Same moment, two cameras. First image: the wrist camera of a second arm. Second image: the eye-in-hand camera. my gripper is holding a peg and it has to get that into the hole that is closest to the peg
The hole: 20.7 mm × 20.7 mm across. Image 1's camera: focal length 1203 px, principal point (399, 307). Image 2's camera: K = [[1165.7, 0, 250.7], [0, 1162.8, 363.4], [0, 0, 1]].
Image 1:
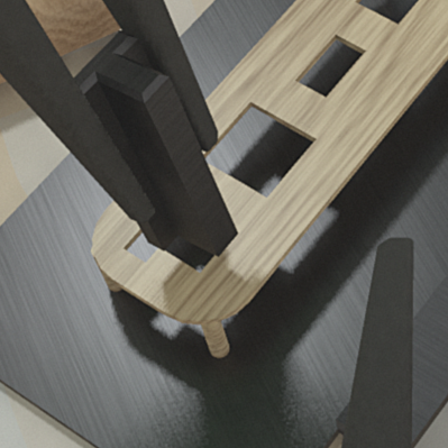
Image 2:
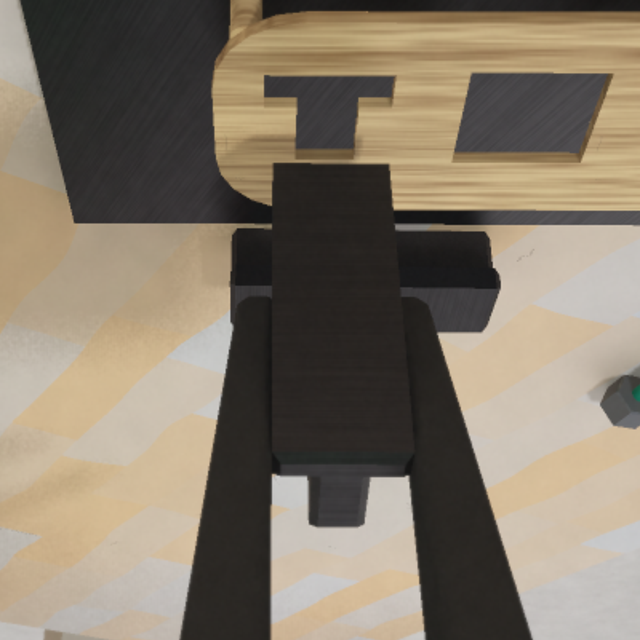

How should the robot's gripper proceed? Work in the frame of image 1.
Tilt the peg's back end 5° right and 8° towards the camera, pivoting on its tip. Shift the peg 5 mm left and 7 mm away from the camera. Then slide it straight in.
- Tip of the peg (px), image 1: (201, 233)
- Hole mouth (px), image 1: (180, 238)
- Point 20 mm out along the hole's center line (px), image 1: (165, 196)
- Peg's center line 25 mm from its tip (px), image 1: (170, 169)
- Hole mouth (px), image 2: (326, 119)
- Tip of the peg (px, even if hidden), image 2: (328, 200)
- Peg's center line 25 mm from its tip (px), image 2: (332, 314)
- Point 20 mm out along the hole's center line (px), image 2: (329, 219)
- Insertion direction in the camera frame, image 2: [0.01, -0.88, 0.48]
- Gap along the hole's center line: 10 mm
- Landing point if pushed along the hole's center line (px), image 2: (326, 152)
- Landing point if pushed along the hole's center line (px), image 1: (207, 253)
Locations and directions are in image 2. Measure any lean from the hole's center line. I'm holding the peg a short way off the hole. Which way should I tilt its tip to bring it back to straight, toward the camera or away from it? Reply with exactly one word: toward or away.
toward
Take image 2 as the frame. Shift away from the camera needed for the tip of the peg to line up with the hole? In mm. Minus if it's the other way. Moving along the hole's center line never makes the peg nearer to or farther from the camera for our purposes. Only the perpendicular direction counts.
-8
